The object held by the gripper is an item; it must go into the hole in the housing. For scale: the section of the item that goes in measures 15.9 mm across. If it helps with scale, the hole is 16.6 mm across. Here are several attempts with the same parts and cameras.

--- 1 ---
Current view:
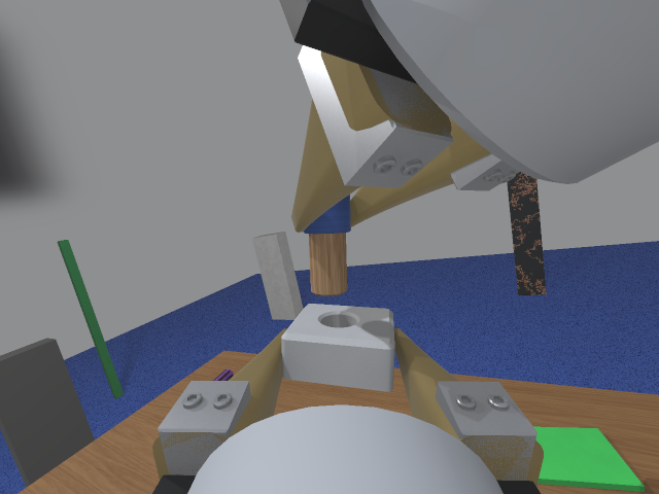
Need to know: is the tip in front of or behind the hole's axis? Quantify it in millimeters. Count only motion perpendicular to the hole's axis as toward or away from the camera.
3 mm in front
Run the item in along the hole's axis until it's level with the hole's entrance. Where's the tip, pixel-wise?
[329, 321]

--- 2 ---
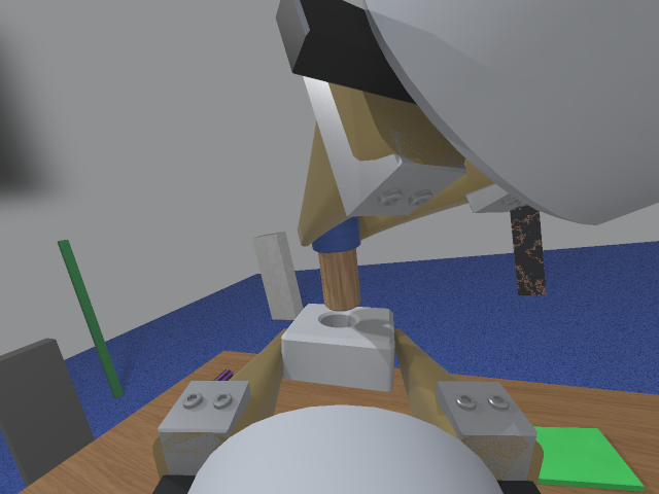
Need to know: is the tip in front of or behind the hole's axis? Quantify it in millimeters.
3 mm in front
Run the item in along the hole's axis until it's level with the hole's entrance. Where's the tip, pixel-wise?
[342, 321]
